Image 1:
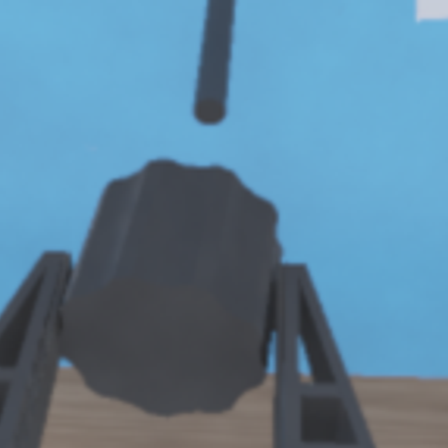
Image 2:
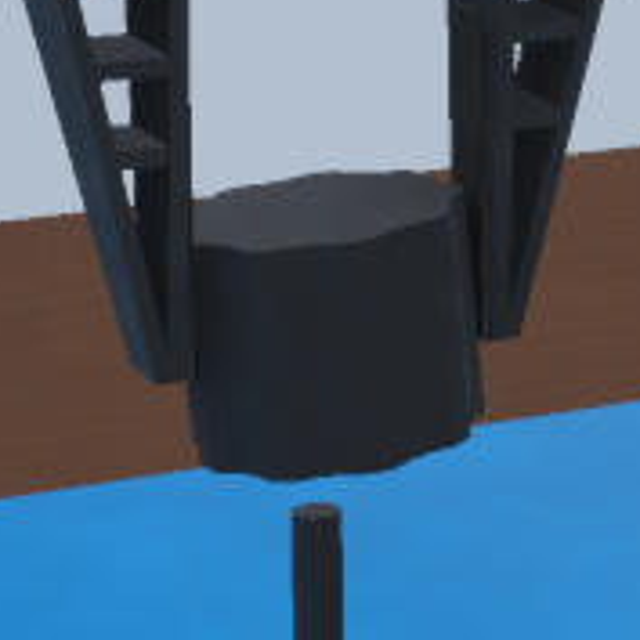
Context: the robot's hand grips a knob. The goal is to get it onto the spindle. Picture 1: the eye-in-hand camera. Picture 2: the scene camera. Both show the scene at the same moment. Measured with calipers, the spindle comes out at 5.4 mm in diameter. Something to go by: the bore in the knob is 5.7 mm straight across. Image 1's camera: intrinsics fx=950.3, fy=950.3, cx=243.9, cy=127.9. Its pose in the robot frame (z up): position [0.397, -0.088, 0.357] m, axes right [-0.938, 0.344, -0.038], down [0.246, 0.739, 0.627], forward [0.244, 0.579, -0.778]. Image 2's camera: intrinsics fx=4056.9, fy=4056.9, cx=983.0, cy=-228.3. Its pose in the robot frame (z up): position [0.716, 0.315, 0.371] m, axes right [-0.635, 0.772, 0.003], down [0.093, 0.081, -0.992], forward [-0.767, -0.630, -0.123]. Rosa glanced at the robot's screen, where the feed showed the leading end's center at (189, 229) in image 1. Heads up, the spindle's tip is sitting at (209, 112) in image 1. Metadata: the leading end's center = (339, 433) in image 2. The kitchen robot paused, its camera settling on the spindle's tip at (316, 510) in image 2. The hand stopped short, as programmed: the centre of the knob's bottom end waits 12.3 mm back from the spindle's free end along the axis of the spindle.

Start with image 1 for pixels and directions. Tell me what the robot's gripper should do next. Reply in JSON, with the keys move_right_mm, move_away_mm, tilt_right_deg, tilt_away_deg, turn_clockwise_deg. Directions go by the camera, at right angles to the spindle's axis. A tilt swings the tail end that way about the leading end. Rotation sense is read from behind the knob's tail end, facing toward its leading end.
{"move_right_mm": 1.0, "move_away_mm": -14.0, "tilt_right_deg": 5, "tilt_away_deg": 0, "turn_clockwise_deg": 0}
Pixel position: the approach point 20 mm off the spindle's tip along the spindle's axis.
(199, 199)
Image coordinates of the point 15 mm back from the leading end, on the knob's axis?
(172, 302)
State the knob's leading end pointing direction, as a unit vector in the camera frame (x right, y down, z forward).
[0.12, -0.62, 0.78]
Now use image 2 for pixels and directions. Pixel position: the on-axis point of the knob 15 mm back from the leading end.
(324, 293)
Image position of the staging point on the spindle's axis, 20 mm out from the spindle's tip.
(312, 326)
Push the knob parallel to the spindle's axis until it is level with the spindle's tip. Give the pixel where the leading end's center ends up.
(341, 549)
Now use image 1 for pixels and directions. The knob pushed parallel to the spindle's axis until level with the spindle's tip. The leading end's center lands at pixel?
(195, 177)
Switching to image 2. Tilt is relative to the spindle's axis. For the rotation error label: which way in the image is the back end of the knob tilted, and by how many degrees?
Left, 5°
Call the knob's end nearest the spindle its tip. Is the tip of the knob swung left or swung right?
It's swung right.
